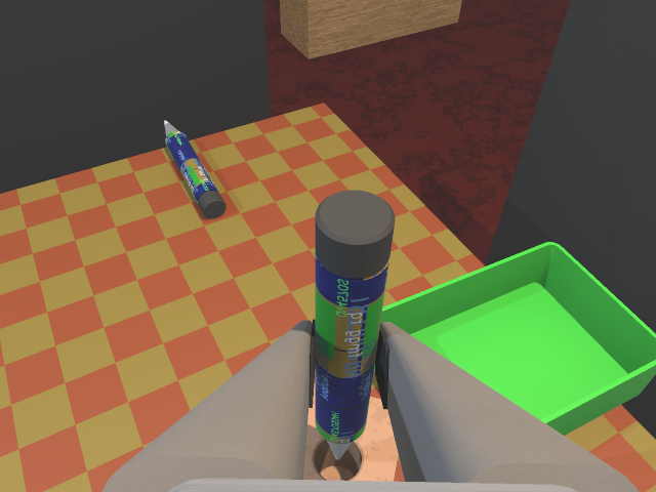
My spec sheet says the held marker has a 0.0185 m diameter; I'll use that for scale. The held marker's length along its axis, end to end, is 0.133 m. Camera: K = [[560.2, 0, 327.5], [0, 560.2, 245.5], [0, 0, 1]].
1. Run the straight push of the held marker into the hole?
Yes. It's lined up and straight, so guide it straight in.
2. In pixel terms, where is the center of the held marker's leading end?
(338, 457)
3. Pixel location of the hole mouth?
(338, 457)
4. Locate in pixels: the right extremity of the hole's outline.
(361, 459)
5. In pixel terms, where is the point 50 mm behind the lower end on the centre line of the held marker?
(342, 394)
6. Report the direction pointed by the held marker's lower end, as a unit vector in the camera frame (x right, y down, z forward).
[-0.02, 0.70, 0.72]
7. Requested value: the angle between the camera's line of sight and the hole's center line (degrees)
23.4°
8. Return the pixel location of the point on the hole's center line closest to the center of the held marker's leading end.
(338, 457)
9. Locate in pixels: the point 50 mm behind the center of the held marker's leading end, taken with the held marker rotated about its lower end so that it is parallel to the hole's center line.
(342, 394)
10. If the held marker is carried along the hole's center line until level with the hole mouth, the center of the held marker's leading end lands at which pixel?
(338, 457)
